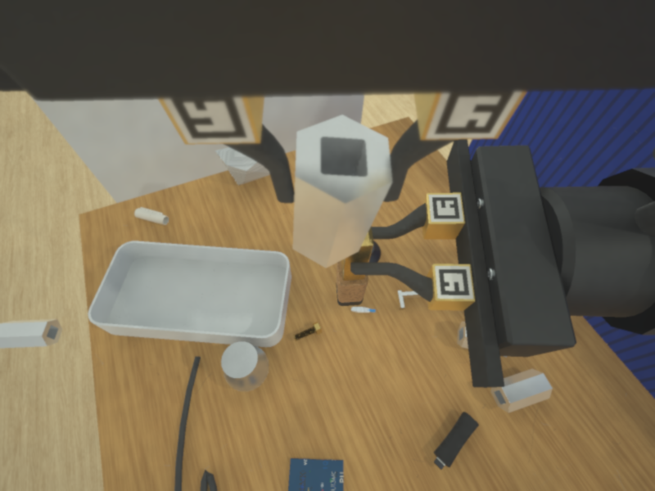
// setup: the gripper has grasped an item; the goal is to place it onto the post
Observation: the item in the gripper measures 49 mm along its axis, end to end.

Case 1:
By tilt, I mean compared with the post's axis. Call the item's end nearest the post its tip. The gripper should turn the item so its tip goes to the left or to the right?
So the tip goes to the right.
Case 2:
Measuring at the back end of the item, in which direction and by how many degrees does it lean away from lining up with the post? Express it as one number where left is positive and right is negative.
-7°
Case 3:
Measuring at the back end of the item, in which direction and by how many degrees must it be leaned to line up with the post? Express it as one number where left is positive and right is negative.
+7°
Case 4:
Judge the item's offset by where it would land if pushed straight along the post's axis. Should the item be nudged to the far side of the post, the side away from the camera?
Yes
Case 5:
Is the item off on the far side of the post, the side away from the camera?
No
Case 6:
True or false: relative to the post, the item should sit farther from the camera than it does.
True
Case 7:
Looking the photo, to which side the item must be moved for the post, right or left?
Right
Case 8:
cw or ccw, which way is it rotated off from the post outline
cw
